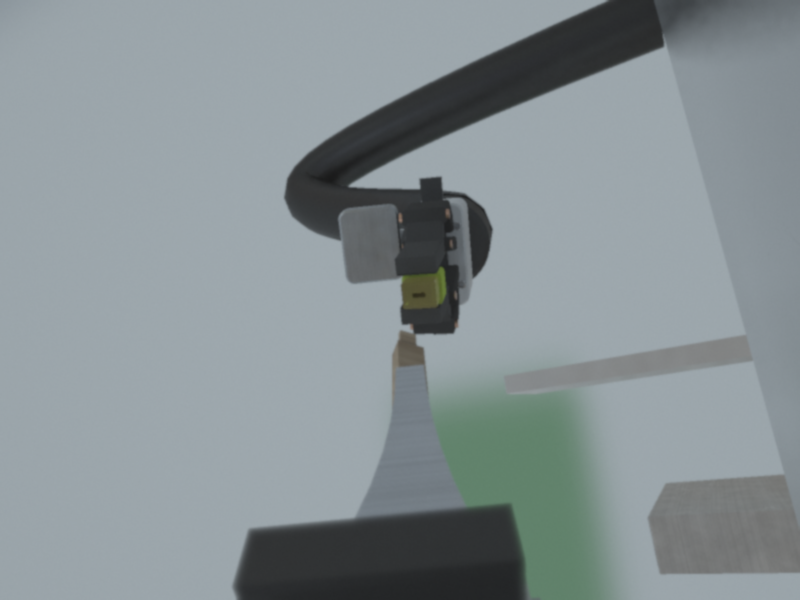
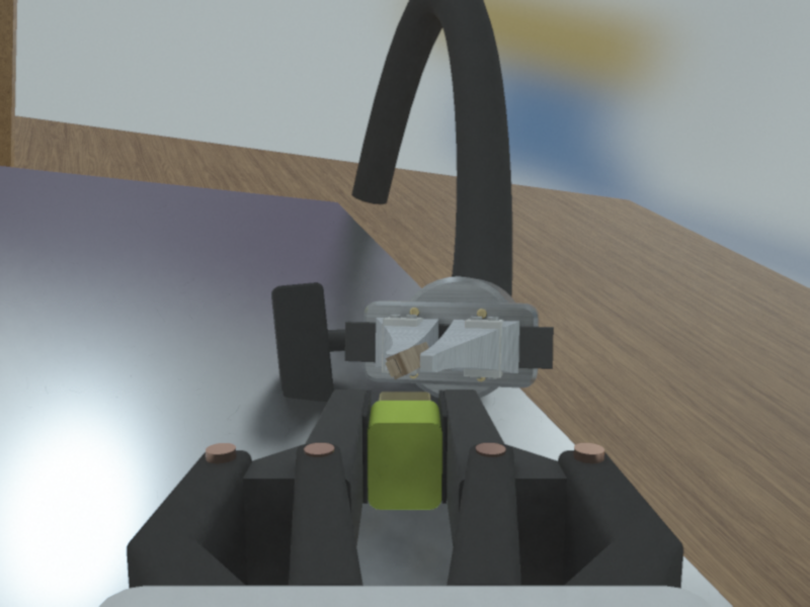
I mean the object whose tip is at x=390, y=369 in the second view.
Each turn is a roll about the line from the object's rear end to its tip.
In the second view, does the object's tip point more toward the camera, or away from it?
Toward
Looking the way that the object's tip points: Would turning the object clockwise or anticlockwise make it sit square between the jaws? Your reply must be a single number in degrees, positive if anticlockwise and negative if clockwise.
26
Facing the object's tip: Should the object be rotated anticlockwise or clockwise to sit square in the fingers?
Clockwise
